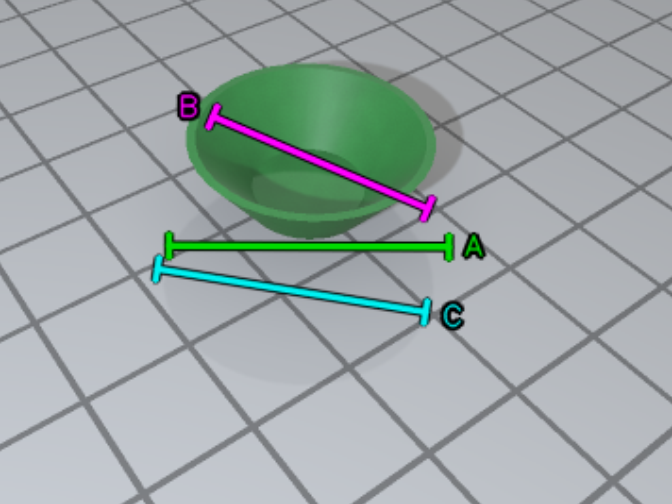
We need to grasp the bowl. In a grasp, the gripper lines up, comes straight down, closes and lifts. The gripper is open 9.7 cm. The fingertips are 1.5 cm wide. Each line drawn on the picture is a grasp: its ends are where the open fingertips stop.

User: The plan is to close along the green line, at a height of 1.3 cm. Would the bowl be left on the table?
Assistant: Yes.
